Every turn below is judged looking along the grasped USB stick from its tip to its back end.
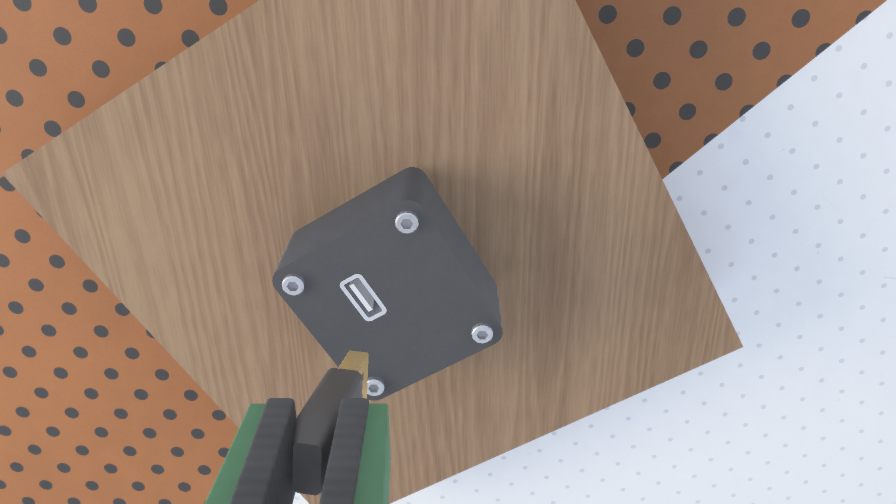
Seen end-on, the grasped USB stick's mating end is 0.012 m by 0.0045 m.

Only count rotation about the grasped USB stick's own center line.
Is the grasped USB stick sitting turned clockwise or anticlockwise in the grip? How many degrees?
4° anticlockwise
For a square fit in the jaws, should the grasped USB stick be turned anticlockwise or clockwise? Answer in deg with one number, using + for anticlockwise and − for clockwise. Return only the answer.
-4
